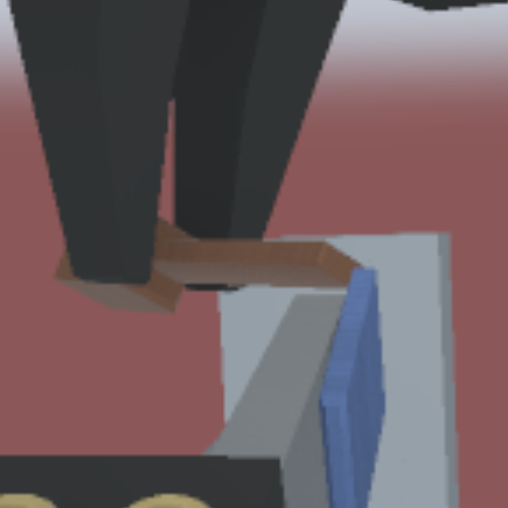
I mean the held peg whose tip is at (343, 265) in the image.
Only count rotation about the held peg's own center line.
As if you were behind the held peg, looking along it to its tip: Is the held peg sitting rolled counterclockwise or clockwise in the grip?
counterclockwise
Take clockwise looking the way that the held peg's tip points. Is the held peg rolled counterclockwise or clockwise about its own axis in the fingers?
counterclockwise
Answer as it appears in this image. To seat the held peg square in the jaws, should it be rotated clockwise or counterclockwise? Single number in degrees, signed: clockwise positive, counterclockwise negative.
-20
